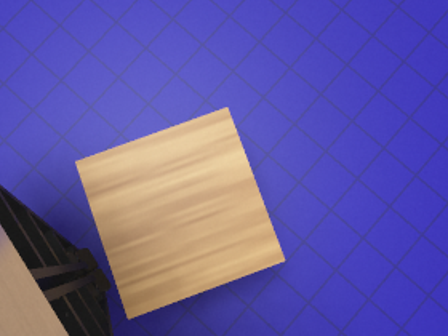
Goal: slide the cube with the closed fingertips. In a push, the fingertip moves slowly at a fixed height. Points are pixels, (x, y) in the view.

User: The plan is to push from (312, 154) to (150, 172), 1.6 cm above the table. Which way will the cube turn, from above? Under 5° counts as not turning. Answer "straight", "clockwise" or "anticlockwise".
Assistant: anticlockwise
